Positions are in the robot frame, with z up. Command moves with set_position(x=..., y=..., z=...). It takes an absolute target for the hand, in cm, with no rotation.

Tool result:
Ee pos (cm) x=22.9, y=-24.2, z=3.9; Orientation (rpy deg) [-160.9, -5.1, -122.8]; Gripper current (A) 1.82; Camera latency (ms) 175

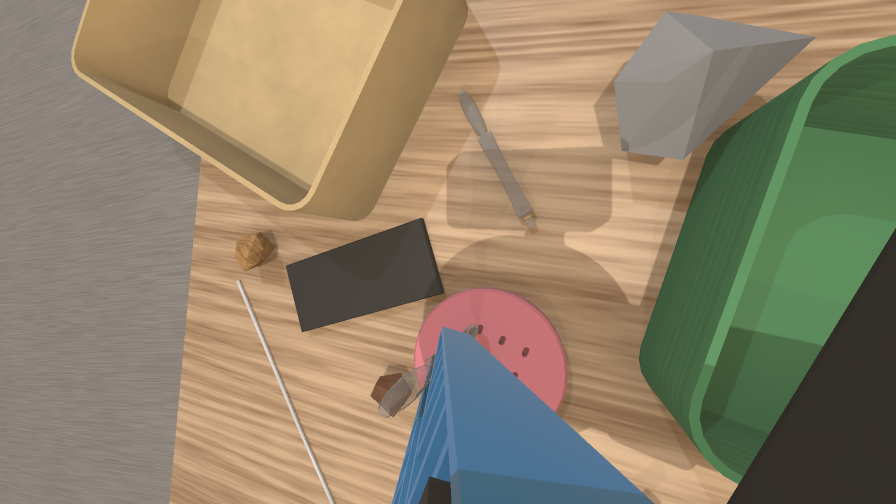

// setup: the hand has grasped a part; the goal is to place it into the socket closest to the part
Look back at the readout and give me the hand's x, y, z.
x=22.9, y=-24.2, z=3.9
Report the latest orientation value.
[-160.9, -5.1, -122.8]
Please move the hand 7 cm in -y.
set_position(x=22.9, y=-31.2, z=3.9)
